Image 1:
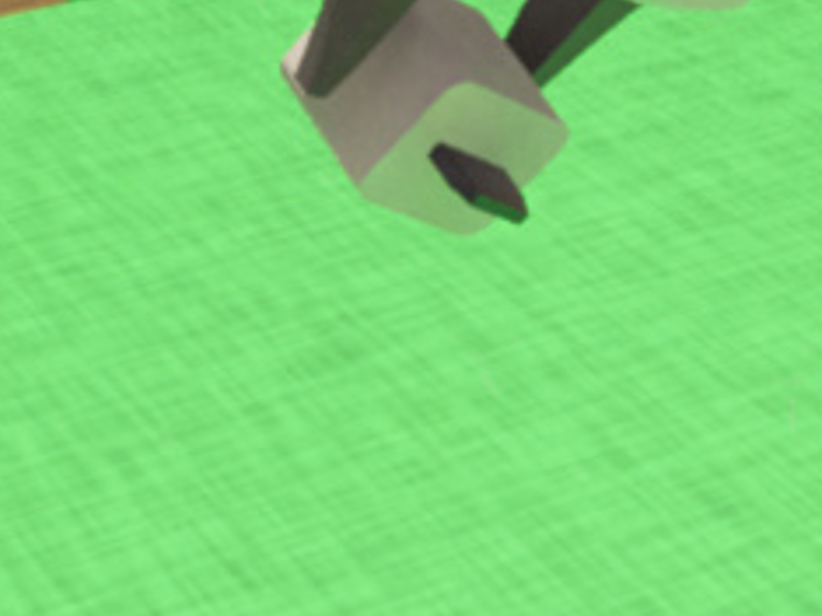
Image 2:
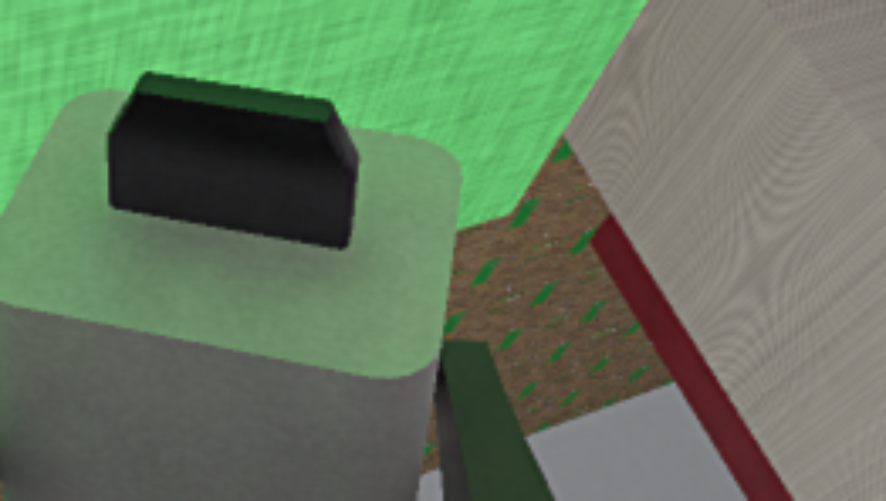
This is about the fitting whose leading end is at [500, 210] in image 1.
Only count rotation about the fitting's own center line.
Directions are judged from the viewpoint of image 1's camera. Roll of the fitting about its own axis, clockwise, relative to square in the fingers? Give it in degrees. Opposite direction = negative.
12

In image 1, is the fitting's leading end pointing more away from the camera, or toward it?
toward

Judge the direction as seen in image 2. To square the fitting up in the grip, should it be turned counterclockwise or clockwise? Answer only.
counterclockwise
